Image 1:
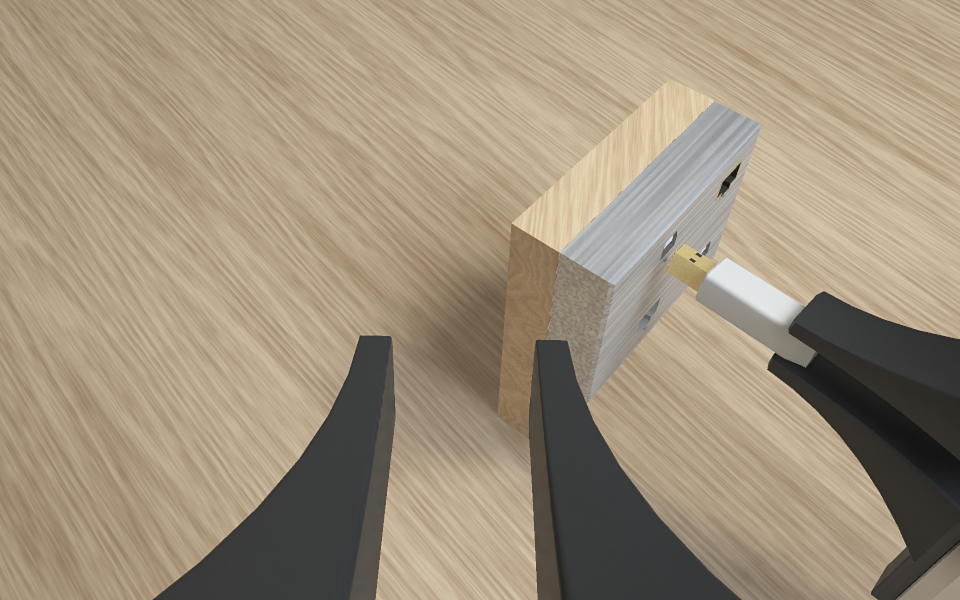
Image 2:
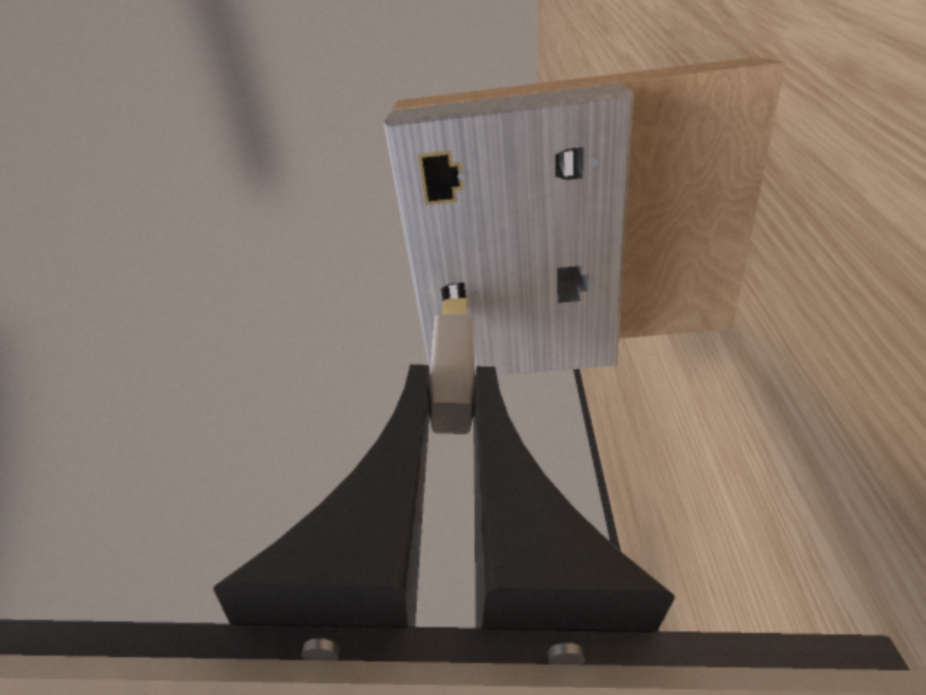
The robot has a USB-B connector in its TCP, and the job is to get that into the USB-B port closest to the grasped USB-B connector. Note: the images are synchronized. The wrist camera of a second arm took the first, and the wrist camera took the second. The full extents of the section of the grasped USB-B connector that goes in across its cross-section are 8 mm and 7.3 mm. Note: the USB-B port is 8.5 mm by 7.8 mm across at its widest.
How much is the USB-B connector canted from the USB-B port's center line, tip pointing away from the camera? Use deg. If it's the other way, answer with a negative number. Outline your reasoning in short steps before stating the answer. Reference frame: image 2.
If it were straight, the USB-B connector would be seen about 30° from end-on
It's seen about 33° from end-on
Its back end leans 33 - 30 = 3° farther from the camera, so its tip points closer to the camera
=> -3
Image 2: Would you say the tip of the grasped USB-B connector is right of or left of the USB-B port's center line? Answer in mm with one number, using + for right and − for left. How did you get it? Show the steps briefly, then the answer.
Tip at (454, 308), USB-B port at (453, 295)
Gap along the axis ≈ 4.0 mm
Pushed straight in, it lands at (454, 302)
Its miss has a component of 1.6 px right
Scale that way ≈ 3.16 px/mm
Offset = 1.6 / 3.16 = 0.5 mm
=> 0.5
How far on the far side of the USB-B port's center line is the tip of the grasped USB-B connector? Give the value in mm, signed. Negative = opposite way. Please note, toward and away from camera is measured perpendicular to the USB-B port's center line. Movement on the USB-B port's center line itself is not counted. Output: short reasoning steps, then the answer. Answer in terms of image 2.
Image 2: tip at (454, 308), USB-B port at (453, 295)
Image 1: tip at (676, 256), USB-B port at (669, 244)
Let g be the gap along the axis, d the offset away from image 2's camera, and s the offset to the right in image 2
s ≈ 0.5 mm
In image 2 it looks 4.1 mm out along the axis: 0.47 g + 0.88 d = 4.1
In image 1 it looks 3.5 mm out along the axis: 0.97 g - 0.18 d + 0.14 s = 3.5
Solving: g = 4.0 mm, d = 2.5 mm
=> 2.5
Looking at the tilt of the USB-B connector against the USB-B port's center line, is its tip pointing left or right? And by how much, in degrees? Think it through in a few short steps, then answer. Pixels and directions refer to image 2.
Tip at (454, 308)
30 mm back along its center line: (452, 369)
If it were straight, that would be at (450, 364)
The difference has a component of 2.2 px right
At about 3.78 px/mm, that's 2.2 / 3.78 = 0.6 mm
Its back end leans asin(0.6 / 30) = 1° that way, so its tip points left
=> left, 1°
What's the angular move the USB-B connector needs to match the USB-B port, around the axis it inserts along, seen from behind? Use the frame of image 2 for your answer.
8 degrees counterclockwise
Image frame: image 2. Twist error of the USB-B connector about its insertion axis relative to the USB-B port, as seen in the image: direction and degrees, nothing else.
clockwise 8°
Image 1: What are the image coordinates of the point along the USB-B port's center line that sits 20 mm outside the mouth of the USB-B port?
(727, 278)
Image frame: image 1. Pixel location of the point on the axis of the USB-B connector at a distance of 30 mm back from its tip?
(762, 312)
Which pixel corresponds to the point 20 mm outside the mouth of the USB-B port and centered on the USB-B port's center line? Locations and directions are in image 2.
(451, 328)
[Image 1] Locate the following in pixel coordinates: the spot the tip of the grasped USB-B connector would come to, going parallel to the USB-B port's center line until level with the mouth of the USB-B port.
(664, 249)
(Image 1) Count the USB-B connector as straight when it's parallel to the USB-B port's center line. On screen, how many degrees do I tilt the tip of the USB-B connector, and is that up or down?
3°, down
